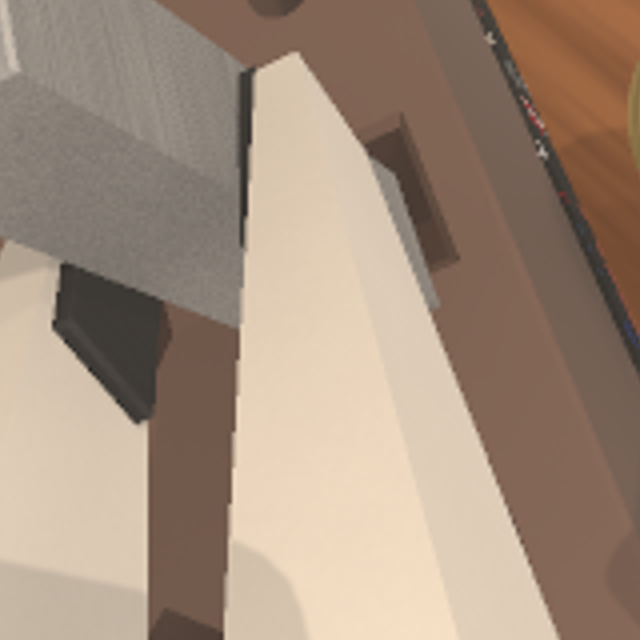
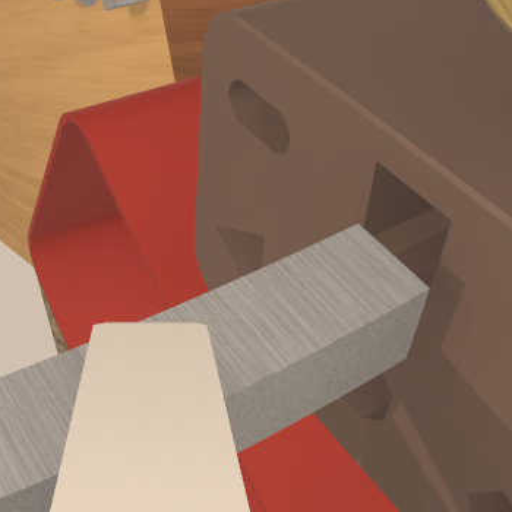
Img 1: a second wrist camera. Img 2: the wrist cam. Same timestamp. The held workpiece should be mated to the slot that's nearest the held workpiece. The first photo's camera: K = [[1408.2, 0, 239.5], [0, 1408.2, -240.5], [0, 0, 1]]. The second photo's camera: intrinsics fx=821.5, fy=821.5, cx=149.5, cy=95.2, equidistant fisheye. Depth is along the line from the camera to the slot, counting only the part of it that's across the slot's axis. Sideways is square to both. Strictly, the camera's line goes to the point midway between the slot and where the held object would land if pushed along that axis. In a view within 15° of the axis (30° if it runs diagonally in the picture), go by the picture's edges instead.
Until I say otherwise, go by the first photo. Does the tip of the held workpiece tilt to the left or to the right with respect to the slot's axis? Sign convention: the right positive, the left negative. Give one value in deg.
1
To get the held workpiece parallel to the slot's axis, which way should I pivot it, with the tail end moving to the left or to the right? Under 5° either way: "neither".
neither
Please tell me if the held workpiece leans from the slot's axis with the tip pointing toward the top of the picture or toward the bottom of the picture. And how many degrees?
up, 1°
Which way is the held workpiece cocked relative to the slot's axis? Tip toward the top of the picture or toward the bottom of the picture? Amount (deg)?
up, 1°
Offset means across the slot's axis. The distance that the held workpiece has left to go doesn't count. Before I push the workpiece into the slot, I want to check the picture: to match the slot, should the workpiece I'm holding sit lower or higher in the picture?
higher
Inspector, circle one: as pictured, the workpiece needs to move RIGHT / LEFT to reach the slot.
Left
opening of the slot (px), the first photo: (357, 216)
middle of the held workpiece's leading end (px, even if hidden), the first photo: (357, 265)
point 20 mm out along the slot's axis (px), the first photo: (291, 169)
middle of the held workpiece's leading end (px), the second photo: (384, 291)
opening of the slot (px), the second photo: (396, 235)
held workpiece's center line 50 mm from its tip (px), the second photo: (59, 447)
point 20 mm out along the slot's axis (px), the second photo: (293, 281)
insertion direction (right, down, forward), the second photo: [0.88, -0.25, 0.40]
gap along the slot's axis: 10.5 mm
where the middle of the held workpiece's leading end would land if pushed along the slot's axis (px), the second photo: (436, 264)
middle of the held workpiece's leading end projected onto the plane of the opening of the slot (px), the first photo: (390, 286)
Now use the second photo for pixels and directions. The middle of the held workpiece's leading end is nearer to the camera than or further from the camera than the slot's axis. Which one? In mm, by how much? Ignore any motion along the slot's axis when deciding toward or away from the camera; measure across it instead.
nearer, 6.1 mm
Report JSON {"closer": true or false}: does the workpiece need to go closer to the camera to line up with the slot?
{"closer": false}
